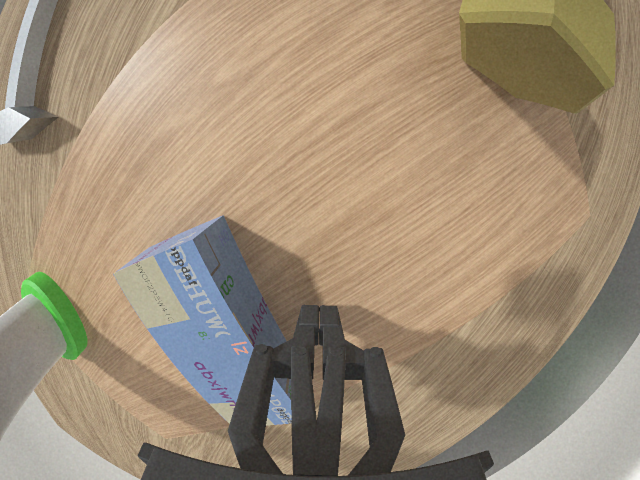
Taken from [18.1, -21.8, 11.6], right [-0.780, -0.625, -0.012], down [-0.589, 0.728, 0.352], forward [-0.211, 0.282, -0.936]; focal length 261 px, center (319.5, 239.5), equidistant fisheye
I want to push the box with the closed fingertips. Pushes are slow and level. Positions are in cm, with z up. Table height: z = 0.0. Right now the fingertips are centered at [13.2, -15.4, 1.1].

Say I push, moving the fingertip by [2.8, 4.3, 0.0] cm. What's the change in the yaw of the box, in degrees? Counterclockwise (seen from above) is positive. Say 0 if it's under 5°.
0
